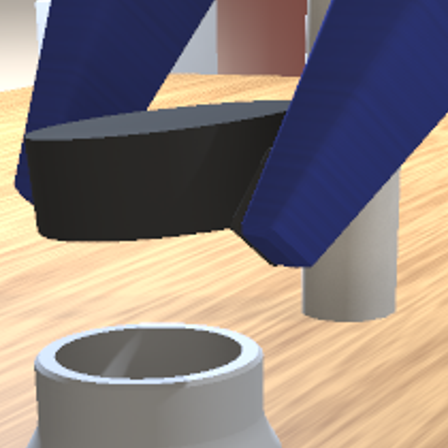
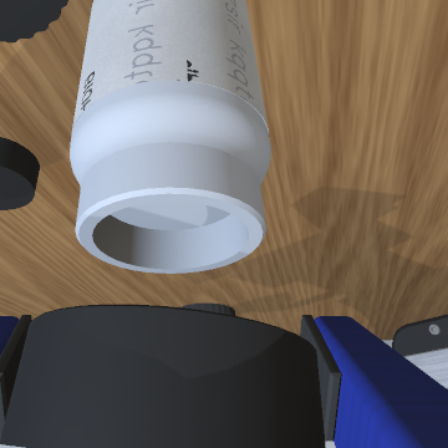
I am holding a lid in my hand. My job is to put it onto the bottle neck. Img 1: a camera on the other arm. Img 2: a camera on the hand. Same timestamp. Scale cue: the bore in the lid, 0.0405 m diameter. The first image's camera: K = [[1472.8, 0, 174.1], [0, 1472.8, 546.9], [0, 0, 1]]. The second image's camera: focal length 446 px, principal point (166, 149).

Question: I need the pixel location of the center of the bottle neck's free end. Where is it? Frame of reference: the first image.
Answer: (148, 351)
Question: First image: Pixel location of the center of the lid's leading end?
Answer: (173, 216)
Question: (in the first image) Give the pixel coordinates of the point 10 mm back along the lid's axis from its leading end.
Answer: (166, 154)
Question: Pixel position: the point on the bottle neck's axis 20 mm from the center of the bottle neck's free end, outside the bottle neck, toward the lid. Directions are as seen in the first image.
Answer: (143, 233)
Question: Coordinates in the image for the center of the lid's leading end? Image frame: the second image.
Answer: (170, 345)
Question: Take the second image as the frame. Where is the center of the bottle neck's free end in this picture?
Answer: (170, 240)
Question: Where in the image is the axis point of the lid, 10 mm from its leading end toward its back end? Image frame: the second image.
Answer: (165, 416)
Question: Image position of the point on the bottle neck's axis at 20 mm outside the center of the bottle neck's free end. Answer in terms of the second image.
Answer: (171, 344)
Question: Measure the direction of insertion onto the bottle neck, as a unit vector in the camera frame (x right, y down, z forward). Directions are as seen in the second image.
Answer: [0.00, -0.81, 0.59]
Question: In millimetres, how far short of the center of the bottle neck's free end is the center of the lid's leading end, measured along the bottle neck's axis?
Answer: 21.7 mm
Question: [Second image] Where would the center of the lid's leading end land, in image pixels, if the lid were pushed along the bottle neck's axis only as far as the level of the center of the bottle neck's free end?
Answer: (170, 224)
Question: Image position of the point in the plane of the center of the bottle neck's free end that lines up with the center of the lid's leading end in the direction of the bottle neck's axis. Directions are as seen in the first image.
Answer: (177, 343)
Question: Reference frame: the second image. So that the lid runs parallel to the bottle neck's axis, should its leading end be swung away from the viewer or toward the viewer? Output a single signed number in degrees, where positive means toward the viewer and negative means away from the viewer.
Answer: -1.4
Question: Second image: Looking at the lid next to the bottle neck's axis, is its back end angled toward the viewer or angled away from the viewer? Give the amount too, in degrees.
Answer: 1.4° away
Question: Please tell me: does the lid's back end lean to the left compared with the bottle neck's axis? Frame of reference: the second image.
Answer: Yes
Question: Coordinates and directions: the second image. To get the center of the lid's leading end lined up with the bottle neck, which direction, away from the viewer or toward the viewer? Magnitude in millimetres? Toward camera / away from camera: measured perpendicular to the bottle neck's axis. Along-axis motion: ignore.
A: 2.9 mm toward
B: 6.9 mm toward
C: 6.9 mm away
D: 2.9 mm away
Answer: C
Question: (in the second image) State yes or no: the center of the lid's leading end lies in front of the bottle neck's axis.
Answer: Yes
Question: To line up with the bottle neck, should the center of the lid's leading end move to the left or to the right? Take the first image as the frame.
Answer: Left
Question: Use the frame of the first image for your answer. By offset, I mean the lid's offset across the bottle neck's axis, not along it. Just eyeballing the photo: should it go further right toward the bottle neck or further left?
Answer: It should go further left.
